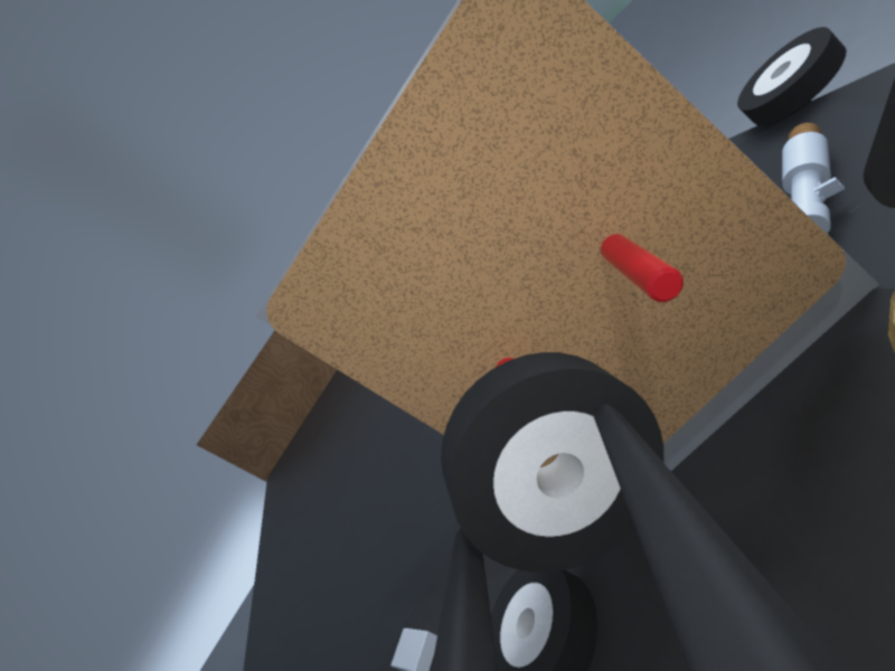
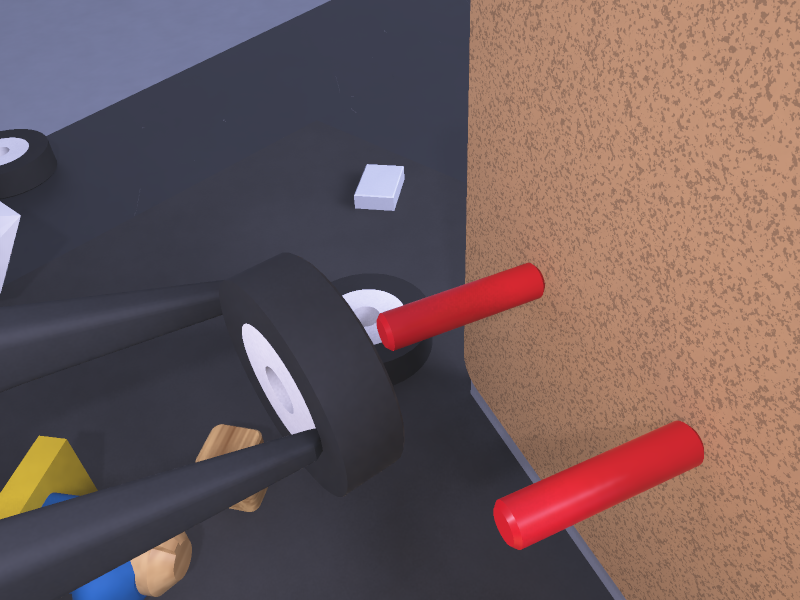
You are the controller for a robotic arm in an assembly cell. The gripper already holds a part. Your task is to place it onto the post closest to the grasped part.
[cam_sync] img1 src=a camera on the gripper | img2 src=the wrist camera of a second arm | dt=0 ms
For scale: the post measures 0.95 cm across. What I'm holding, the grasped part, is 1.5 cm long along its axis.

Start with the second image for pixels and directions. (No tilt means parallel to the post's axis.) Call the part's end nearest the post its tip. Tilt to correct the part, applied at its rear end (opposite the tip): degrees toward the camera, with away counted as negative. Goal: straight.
-8°

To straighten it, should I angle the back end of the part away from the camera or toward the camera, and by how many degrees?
Away from the camera, 8 degrees

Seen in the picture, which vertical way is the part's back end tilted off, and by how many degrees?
Down, 10°

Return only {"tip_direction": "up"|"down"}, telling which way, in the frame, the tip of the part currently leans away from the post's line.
{"tip_direction": "up"}

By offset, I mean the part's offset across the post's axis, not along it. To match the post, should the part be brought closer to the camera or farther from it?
Farther

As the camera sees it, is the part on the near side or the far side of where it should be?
the near side

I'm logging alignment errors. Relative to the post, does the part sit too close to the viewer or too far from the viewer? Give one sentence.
It sits too close to the viewer.

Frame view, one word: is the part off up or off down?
down
